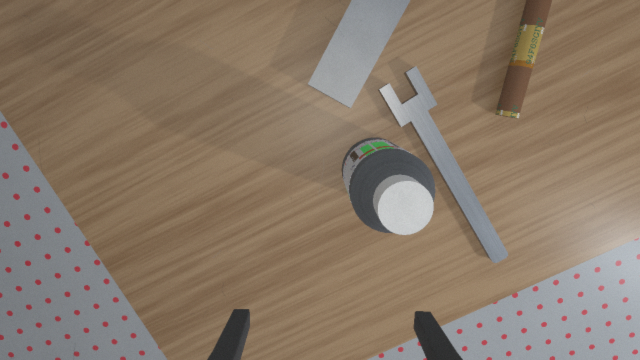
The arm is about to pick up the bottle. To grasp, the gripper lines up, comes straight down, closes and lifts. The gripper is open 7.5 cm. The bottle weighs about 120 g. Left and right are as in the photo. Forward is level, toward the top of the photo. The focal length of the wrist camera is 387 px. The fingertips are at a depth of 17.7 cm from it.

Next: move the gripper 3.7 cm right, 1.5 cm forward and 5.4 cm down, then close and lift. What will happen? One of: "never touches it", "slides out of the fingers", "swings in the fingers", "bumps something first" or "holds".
never touches it

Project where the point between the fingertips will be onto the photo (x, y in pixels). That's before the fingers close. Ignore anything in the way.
(391, 244)

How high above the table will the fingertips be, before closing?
8.0 cm

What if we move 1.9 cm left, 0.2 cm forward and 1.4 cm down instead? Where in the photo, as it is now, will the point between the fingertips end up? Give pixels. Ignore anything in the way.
(293, 301)

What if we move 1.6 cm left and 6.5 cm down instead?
(301, 261)

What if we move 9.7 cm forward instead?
(333, 101)

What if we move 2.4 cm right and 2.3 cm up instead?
(393, 351)

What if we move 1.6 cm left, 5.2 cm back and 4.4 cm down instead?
(300, 357)

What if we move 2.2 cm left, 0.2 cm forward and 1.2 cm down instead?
(286, 303)

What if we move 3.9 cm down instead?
(329, 280)
